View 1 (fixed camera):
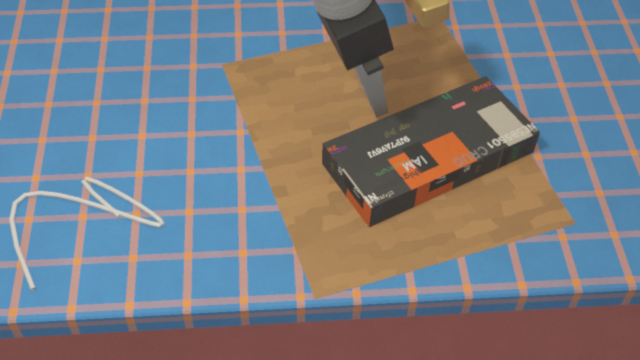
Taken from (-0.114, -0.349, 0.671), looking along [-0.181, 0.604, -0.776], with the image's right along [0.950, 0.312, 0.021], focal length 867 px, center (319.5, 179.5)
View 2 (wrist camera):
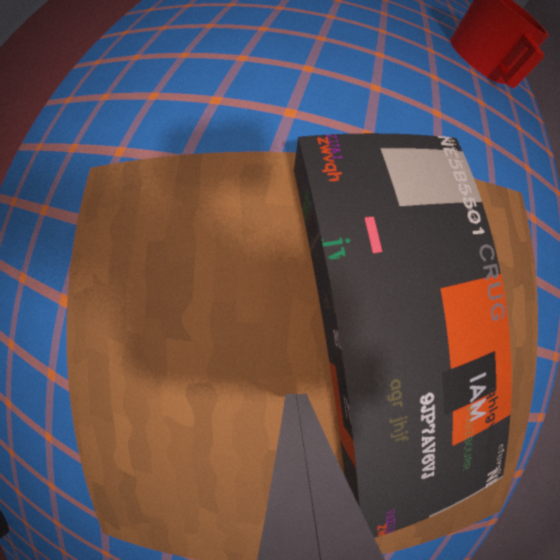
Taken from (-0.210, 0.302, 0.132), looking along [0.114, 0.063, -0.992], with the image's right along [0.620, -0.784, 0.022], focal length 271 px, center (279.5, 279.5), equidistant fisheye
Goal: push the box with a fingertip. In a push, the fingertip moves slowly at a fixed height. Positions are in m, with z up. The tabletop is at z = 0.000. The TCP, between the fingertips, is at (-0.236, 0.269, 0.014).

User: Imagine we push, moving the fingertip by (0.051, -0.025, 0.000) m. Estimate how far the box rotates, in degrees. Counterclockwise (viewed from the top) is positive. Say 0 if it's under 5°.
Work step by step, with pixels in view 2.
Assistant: The push goes from (295, 404) to (403, 346).
In view 2, it goes mostly right.
The center of mass is at (424, 337).
The push's line passes through the center of mass.
Pushing right, through the center of mass, slides it with almost no turn.
Answer: 0
